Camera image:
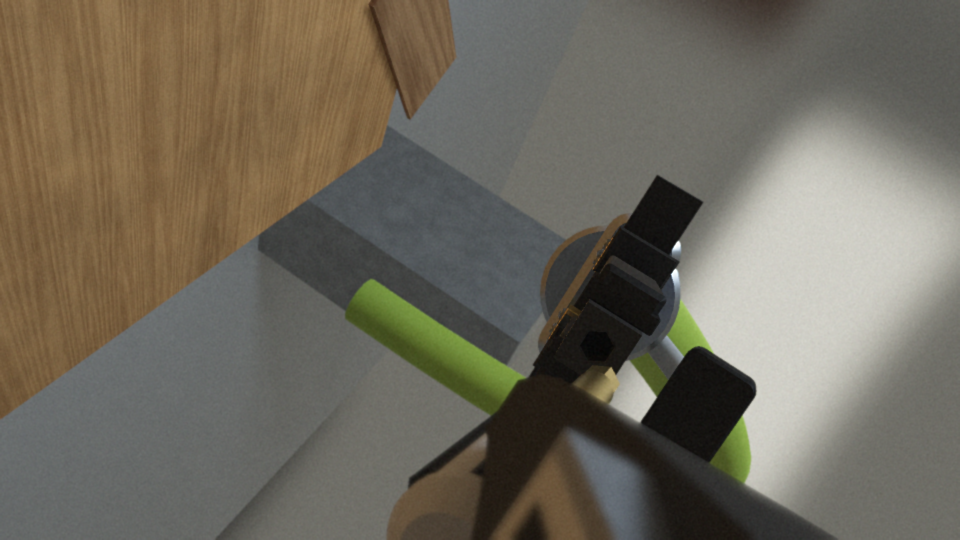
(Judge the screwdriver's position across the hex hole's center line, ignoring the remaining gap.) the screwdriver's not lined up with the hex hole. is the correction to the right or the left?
to the left
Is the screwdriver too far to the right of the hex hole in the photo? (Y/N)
Y
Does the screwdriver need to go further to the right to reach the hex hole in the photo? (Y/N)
N
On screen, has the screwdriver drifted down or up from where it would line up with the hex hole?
Down
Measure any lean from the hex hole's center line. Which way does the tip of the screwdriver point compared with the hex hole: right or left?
Right
